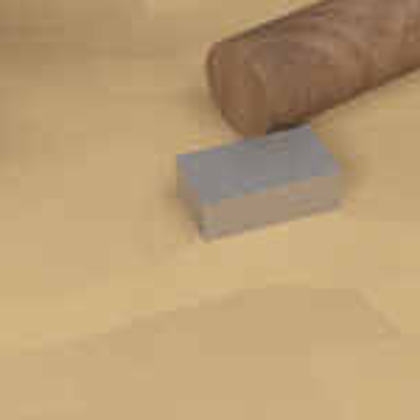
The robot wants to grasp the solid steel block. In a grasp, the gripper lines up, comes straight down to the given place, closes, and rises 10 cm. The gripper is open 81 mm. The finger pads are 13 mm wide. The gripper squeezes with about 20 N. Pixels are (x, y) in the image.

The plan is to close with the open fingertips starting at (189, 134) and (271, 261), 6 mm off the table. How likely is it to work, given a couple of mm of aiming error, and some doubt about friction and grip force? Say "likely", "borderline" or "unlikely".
likely
